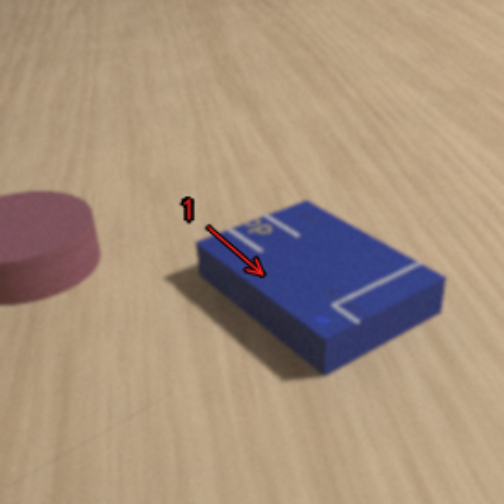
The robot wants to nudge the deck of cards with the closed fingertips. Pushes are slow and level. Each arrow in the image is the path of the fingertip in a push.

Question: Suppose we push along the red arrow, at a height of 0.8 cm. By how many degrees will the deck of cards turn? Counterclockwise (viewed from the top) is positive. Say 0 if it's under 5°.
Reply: 15
